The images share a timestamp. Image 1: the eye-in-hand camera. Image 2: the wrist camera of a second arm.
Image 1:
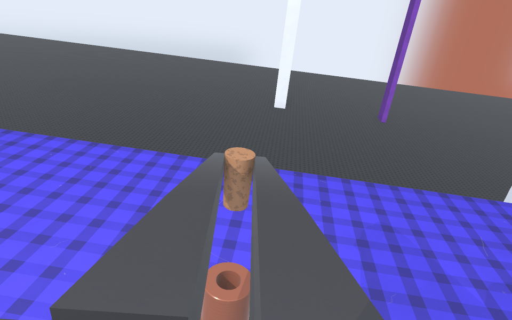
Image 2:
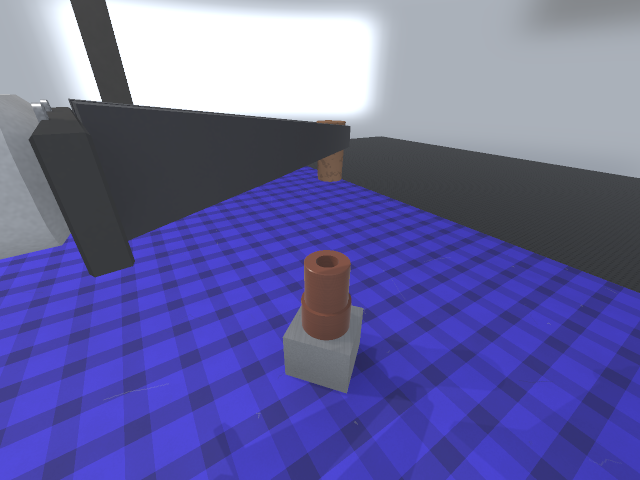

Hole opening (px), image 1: [228, 279]
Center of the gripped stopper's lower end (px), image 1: [235, 204]
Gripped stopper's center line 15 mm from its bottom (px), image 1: [238, 173]
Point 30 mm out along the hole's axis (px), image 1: [233, 231]
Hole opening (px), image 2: [327, 261]
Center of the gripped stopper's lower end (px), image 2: [329, 178]
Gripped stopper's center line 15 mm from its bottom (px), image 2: [330, 144]
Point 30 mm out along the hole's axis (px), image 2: [328, 208]
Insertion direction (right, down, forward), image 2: [-0.01, 0.89, 0.46]
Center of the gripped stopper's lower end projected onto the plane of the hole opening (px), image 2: [327, 261]
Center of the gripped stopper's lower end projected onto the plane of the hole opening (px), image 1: [228, 279]

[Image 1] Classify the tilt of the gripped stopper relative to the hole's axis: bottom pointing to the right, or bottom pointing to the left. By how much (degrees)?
0°

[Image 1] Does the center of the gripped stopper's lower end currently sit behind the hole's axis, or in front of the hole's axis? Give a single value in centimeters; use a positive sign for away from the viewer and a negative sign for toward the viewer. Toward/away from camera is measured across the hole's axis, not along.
0.00

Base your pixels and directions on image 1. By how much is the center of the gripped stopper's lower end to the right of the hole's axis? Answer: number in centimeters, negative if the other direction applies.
0.00

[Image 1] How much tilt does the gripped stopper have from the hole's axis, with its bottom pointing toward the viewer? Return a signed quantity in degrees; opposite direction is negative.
0
